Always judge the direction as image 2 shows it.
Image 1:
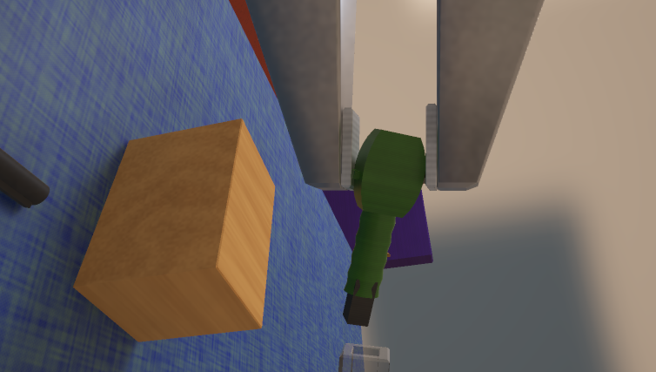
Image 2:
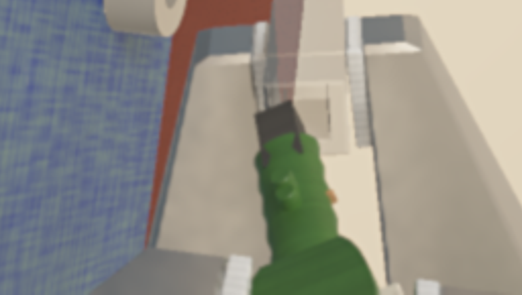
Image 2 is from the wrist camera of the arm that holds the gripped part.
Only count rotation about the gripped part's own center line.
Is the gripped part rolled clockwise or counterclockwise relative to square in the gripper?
counterclockwise
